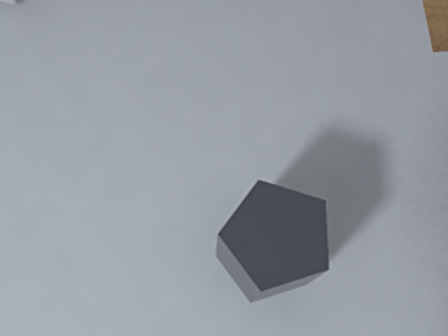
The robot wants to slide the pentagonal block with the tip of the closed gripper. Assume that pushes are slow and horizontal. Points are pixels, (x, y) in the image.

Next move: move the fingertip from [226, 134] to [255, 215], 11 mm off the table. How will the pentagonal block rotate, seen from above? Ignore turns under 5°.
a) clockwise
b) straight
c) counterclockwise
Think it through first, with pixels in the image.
In the image, it goes mostly down.
The center of mass is at [271, 246]. Projected to the push's height, it's at [268, 250].
The push's line passes through the center of mass.
Pushing down, through the center of mass, slides it with almost no turn.
Answer: b
